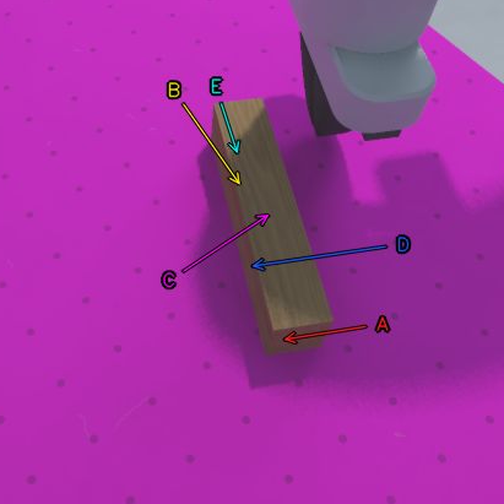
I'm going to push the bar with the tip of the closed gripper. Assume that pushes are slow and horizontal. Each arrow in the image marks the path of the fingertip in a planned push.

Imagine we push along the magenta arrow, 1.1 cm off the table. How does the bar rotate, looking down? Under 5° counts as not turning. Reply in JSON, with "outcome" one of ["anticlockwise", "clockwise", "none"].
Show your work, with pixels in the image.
The push goes from [183, 271] to [267, 215].
In the image, it goes mostly right.
The center of mass is at [263, 217]. Projected to the push's height, it's at [262, 222].
The push's line passes through the center of mass.
Pushing right, through the center of mass, slides it with almost no turn.
Answer: {"outcome": "none"}
